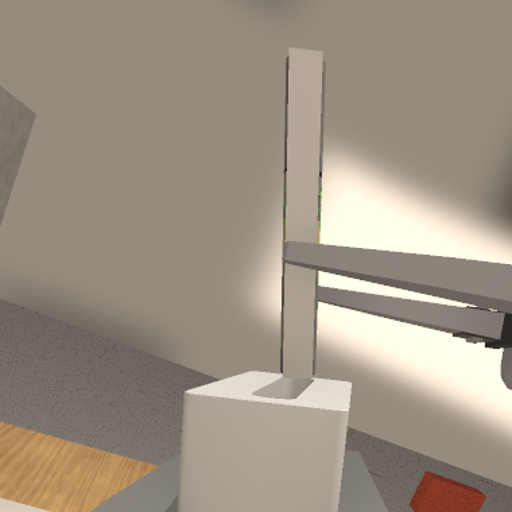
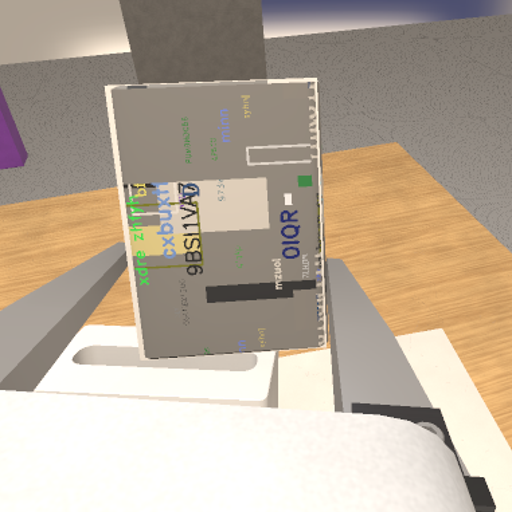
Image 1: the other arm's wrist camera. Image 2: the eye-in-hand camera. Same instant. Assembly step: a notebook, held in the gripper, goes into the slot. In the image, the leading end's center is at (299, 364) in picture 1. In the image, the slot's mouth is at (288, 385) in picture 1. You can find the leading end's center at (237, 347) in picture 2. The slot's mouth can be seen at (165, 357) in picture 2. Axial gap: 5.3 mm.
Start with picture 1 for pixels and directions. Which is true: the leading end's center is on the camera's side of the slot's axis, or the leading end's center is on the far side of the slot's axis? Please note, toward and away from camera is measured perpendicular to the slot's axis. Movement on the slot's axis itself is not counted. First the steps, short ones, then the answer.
Picture 1: leading end at (299, 364), slot at (288, 385)
Picture 2: leading end at (237, 347), slot at (165, 357)
Let g be the gap along the axis, d the offset away from picture 1's camera, and s the offset to the right in picture 1
s ≈ 2.9 mm
In picture 1 it looks 8.1 mm out along the axis: 0.99 g + 0.11 d = 8.1
In picture 2 it looks 23.7 mm across the axis (right is positive): 0.97 d - 0.23 s = 23.7
Solving: g = 5.4 mm, d = 25.1 mm
=> far side

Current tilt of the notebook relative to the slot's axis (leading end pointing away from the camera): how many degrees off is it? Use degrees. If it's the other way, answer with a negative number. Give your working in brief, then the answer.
If it were straight, the notebook would be seen about 86° from end-on
It's seen about 83° from end-on
Its tail end leans 86 - 83 = 3° towards the camera, so its leading end points away from the camera
=> +3

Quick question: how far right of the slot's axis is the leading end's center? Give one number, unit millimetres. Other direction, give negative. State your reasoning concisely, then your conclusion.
Leading end at (299, 364), slot at (288, 385)
Gap along the axis ≈ 5.3 mm
Pushed straight in, it lands at (298, 379)
Its miss has a component of 8.6 px right
Scale that way ≈ 2.92 px/mm
Offset = 8.6 / 2.92 = 2.9 mm
=> +2.9

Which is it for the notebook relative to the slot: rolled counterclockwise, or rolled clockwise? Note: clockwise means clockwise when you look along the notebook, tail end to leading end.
counterclockwise

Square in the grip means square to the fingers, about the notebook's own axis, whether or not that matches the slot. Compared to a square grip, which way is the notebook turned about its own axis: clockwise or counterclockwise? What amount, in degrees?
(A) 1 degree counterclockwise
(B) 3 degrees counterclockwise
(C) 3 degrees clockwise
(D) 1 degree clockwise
B

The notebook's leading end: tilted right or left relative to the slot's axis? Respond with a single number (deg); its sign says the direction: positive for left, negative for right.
-4
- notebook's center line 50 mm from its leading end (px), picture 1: (303, 222)
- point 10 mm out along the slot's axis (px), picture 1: (291, 354)
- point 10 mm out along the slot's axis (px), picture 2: (164, 332)
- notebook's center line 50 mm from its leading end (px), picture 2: (225, 206)
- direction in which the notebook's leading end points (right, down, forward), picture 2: [0.04, 0.98, 0.22]
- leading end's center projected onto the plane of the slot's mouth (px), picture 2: (237, 360)

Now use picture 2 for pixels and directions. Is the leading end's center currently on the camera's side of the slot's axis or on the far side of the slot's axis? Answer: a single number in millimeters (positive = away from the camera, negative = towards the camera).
-6.7

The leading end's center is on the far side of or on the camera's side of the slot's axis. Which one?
camera's side
